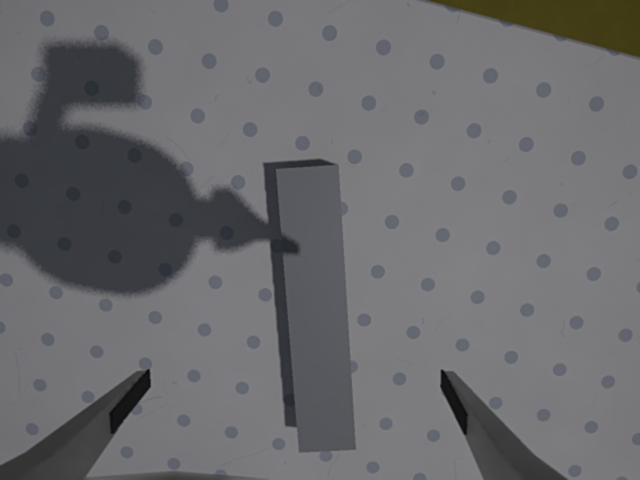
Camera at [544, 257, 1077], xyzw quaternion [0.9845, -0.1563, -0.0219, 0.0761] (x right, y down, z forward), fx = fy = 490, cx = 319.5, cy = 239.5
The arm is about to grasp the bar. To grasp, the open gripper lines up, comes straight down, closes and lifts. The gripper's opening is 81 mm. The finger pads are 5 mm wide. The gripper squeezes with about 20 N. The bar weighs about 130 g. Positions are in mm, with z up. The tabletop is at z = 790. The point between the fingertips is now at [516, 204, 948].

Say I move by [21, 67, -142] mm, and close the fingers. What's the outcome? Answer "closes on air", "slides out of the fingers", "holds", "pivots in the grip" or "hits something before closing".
closes on air

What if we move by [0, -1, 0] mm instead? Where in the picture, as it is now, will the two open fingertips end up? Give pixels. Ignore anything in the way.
[152, 381] and [441, 381]

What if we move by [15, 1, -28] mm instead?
[222, 326] and [465, 325]

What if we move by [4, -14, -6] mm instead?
[186, 407] and [460, 407]

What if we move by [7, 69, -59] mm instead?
[159, 141] and [373, 139]

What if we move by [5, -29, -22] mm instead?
[220, 423] and [464, 424]

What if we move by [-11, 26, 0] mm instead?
[80, 302] and [375, 302]

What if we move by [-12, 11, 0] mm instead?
[97, 353] and [388, 353]
